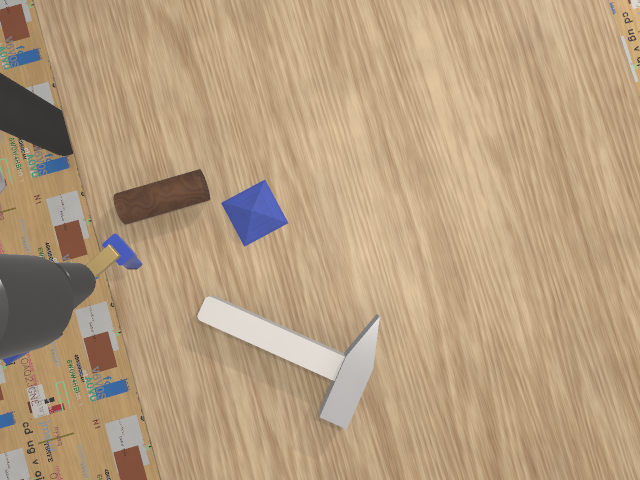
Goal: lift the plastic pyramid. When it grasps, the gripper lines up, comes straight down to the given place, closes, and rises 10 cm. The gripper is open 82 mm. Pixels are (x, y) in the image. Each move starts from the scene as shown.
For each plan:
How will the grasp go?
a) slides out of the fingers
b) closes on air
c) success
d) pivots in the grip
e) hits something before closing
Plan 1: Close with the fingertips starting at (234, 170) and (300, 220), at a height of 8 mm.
a
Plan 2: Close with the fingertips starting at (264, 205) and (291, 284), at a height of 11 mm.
e
